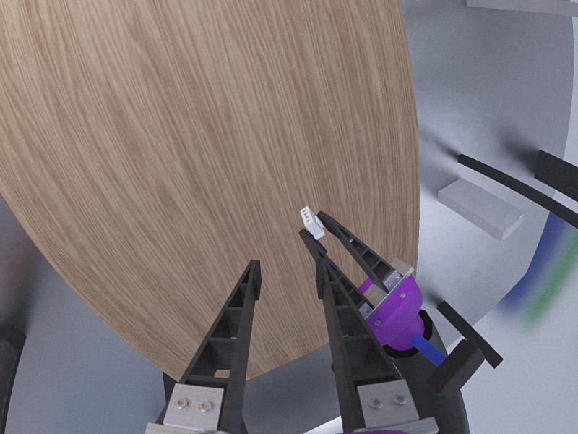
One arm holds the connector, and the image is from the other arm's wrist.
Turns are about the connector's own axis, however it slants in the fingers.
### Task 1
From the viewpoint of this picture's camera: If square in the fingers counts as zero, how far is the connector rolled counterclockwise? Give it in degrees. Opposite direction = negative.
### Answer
-19
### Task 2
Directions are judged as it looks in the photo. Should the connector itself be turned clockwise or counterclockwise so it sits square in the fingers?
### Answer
counterclockwise
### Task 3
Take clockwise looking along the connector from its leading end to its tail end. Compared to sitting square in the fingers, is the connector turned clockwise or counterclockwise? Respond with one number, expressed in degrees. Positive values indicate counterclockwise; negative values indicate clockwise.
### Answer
-19
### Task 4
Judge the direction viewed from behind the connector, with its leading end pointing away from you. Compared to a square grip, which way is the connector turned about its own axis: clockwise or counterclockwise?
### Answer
counterclockwise
